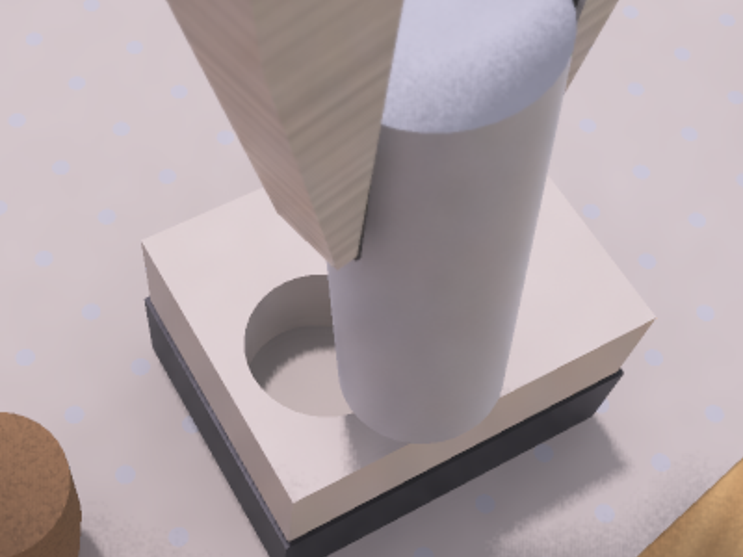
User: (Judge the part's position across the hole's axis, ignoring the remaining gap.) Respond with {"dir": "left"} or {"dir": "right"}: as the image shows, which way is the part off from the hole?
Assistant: {"dir": "right"}

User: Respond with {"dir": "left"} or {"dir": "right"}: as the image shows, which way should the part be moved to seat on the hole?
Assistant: {"dir": "left"}

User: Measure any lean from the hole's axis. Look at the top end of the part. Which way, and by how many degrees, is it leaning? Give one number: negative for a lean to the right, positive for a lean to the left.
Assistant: +7°

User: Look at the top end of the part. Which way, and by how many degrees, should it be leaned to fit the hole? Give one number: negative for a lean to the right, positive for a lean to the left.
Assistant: -7°

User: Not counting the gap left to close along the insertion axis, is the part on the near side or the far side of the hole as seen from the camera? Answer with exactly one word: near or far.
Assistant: near

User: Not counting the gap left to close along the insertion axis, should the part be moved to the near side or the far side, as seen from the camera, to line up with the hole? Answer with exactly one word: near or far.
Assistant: far
